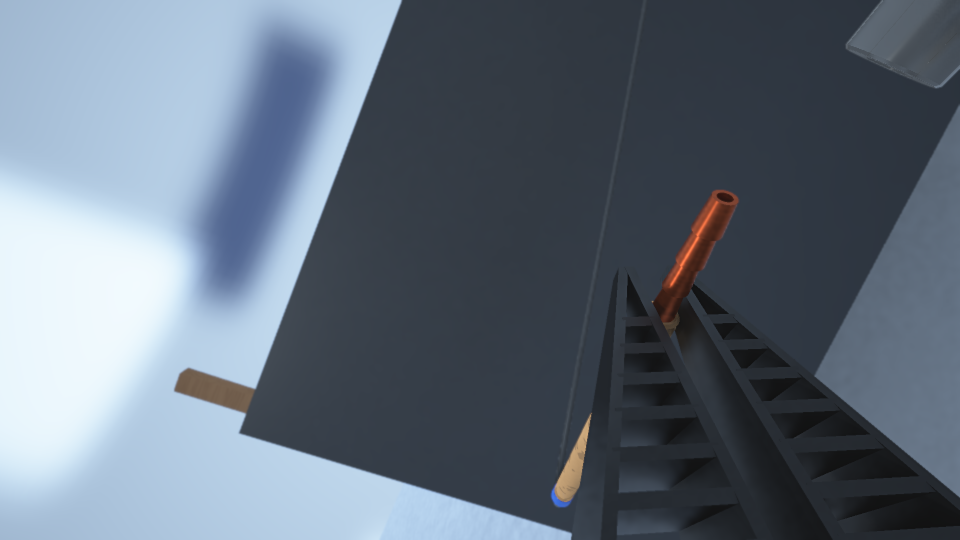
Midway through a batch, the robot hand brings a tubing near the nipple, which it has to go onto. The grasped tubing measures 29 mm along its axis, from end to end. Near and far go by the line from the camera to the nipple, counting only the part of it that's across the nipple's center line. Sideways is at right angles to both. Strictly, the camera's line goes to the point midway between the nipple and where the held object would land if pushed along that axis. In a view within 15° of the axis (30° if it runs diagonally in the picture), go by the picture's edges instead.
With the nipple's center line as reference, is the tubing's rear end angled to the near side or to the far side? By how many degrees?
Far side, 16 degrees

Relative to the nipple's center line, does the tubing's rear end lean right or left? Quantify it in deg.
Right, 10 degrees

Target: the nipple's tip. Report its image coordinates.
(725, 197)

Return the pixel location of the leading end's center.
(889, 67)

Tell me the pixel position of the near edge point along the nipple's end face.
(720, 203)

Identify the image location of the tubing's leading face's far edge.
(883, 67)

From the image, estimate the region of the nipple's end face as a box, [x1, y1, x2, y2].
[711, 189, 738, 205]

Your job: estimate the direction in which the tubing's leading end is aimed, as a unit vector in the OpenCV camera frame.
[-0.34, 0.72, 0.60]

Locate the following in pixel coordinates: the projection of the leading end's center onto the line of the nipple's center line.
(801, 57)

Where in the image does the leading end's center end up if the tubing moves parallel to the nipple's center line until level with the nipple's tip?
(791, 207)

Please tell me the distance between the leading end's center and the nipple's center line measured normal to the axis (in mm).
8.7 mm
